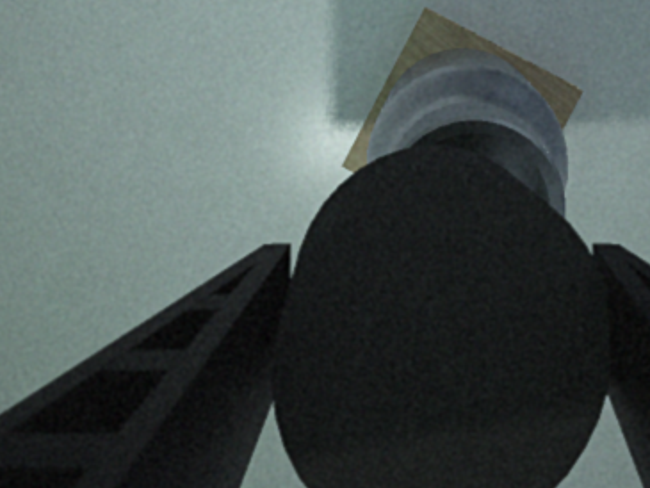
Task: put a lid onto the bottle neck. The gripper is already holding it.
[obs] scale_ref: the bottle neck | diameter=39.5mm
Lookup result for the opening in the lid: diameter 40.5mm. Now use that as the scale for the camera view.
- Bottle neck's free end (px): (473, 208)
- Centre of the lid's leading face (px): (429, 280)
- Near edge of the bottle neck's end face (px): (469, 120)
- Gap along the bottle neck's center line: 20.9 mm
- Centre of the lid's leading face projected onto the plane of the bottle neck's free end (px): (431, 222)
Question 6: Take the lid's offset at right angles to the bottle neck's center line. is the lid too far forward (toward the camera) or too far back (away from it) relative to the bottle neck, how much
too far back, 2.5 mm
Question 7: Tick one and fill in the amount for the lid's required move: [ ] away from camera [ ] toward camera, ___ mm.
Toward camera, 2.5 mm
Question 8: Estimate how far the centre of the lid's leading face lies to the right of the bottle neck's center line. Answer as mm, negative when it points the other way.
-9.1
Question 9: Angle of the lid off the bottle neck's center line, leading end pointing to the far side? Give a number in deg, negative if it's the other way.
+6.5
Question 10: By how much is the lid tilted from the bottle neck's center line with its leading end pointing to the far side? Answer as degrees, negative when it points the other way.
+6.5
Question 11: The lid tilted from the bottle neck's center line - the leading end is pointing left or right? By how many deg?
10.3° left
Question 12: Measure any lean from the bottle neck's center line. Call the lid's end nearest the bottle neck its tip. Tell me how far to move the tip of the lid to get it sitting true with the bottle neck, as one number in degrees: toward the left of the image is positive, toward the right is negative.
-10.3°
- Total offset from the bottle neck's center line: 9.4 mm
